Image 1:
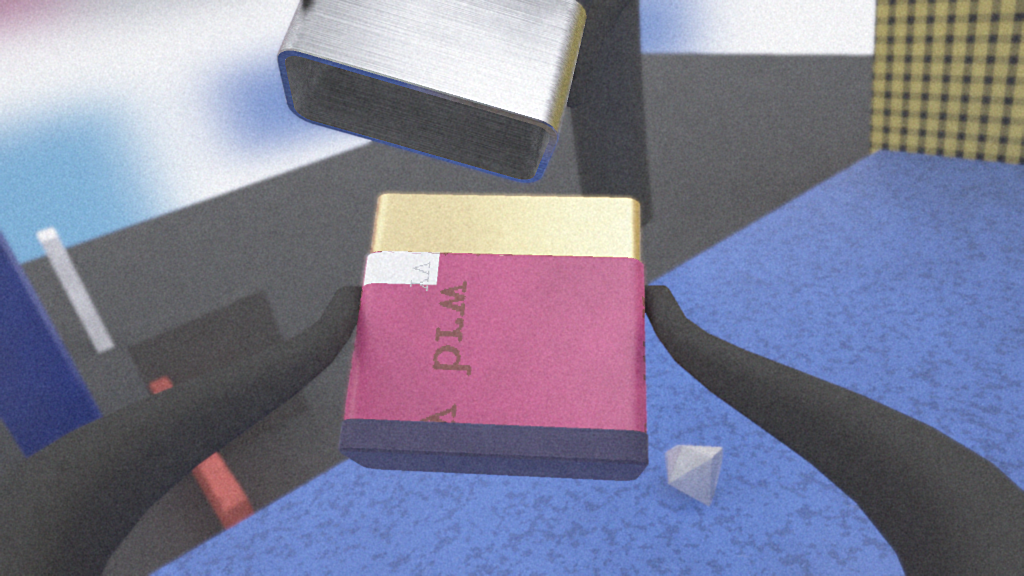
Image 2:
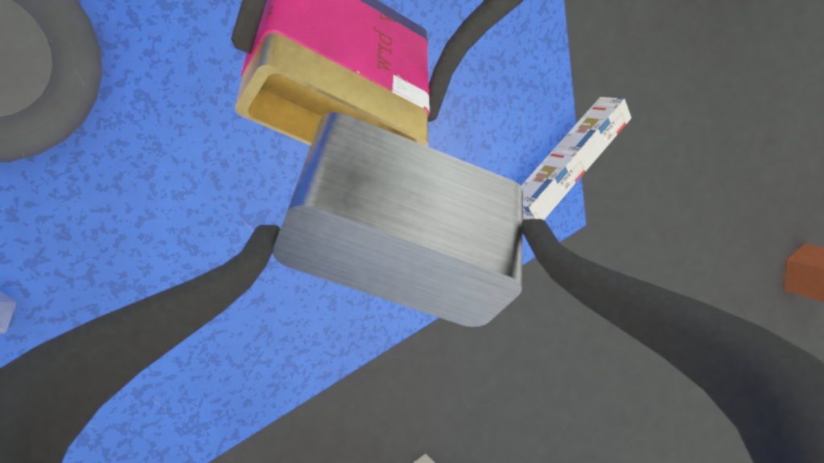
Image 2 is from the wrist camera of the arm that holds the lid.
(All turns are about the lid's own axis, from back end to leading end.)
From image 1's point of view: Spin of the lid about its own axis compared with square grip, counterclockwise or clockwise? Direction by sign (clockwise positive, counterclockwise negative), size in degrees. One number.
-22

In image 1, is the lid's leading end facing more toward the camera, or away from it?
Toward

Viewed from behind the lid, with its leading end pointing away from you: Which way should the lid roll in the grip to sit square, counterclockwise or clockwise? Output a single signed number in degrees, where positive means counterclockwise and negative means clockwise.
22
